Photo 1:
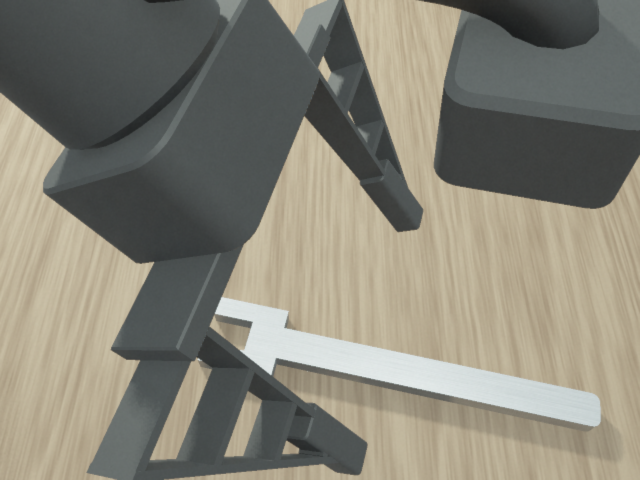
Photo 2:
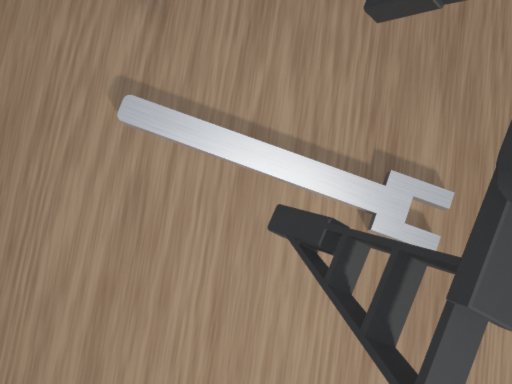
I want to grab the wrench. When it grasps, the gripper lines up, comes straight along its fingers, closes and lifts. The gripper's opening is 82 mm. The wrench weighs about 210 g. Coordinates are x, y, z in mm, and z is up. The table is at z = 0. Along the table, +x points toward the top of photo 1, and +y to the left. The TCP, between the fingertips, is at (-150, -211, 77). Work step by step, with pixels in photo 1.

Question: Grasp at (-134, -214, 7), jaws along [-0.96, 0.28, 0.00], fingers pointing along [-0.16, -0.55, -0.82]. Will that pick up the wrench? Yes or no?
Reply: Open fingertips: (351, 444) and (392, 282)
Their height above the table: 7 mm
Way in: clear.
The fingers overlap it by 5 mm from their tips.
Width at the pads: 14 mm
Once gripped, the pads press on it head-on.
Weight: about 210 g
Center of mass: (378, 367)
The pads can hold that.
Answer: Yes
